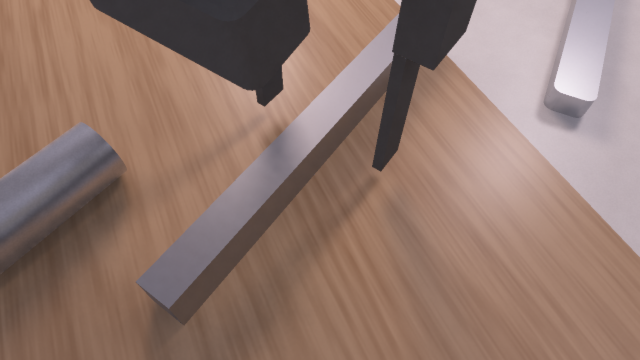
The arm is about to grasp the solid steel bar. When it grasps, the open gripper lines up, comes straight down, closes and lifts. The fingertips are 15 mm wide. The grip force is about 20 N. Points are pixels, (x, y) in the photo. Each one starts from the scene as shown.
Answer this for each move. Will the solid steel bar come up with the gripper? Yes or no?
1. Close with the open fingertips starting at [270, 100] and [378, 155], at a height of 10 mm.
Yes
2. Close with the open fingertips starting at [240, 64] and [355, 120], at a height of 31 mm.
No
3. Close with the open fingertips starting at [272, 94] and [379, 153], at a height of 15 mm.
Yes
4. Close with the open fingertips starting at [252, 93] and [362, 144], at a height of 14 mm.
Yes
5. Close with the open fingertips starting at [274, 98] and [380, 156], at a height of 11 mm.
Yes
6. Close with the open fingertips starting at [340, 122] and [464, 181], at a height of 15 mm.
No
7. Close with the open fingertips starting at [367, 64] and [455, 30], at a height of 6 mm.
No
